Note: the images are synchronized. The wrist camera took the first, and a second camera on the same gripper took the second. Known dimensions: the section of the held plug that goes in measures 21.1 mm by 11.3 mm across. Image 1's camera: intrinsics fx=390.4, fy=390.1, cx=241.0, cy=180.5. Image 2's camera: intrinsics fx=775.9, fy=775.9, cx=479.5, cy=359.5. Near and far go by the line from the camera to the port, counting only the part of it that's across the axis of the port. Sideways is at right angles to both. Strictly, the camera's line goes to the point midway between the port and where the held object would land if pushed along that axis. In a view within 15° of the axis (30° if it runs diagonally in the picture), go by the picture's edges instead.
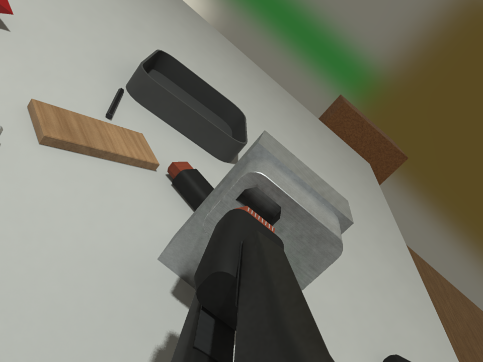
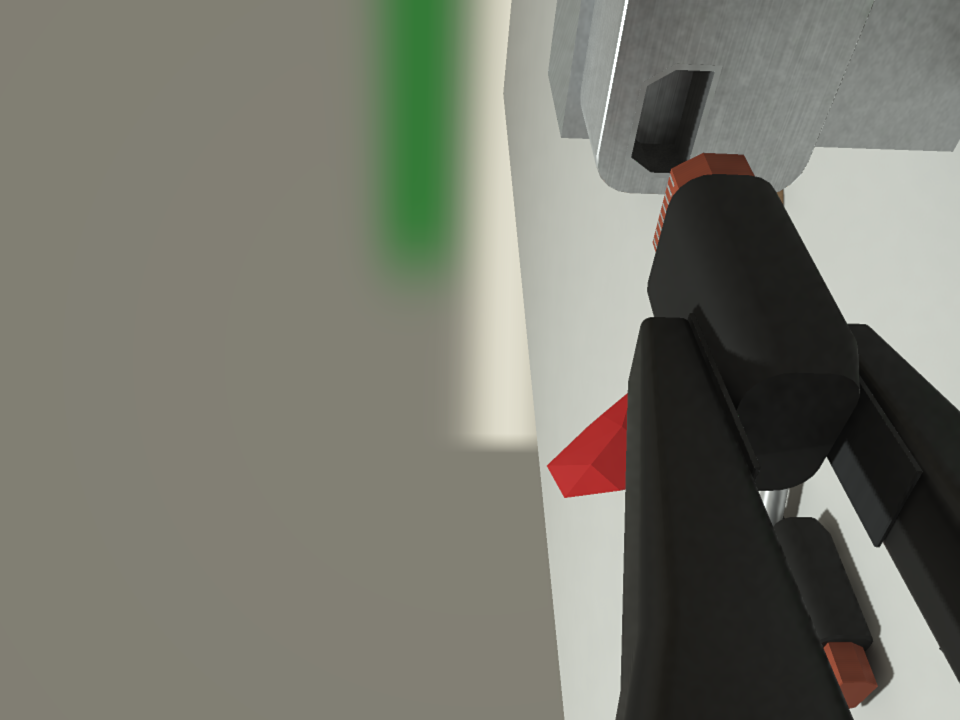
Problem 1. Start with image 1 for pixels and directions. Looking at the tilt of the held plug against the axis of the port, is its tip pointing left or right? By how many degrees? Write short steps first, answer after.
Tip at (252, 226)
50 mm back along its center line: (235, 300)
If it were straight, that would be at (229, 299)
The difference has a component of 6.3 px right
At about 3.43 px/mm, that's 6.3 / 3.43 = 1.8 mm
Its back end leans asin(1.8 / 50) = 2° that way, so its tip points left
Answer: 2° left
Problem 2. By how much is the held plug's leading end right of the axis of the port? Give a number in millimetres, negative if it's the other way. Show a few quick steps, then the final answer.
Tip at (252, 226), port at (260, 205)
Gap along the axis ≈ 26.0 mm
Pushed straight in, it lands at (259, 202)
Its miss has a component of 2.1 px left
Scale that way ≈ 2.11 px/mm
Offset = 2.1 / 2.11 = 1.0 mm
Answer: -1.0
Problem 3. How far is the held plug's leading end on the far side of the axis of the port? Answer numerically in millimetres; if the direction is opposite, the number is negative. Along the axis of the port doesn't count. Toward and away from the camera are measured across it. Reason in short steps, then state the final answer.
Image 1: tip at (252, 226), port at (260, 205)
Image 2: tip at (693, 207), port at (669, 123)
Let g be the gap along the axis, d the offset away from image 1's camera, and s the offset to the right in image 1
s ≈ -1.0 mm
In image 1 it looks 9.1 mm out along the axis: 0.39 g + 0.92 d + 0.01 s = 9.1
In image 2 it looks 14.6 mm out along the axis: 0.54 g + 0.11 d - 0.84 s = 14.6
Solving: g = 25.7 mm, d = -1.0 mm
Answer: -1.0
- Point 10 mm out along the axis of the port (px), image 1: (258, 214)
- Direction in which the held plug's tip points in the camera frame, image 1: [0.12, -0.33, 0.94]
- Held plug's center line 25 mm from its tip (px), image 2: (729, 299)
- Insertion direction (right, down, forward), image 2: [-0.03, -0.72, 0.69]
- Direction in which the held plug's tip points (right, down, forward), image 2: [-0.02, -0.70, 0.72]
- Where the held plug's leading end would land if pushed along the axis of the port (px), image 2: (663, 130)
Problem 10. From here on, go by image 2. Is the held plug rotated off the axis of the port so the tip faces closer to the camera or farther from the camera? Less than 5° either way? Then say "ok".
ok
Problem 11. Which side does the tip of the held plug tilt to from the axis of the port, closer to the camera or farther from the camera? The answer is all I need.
Farther
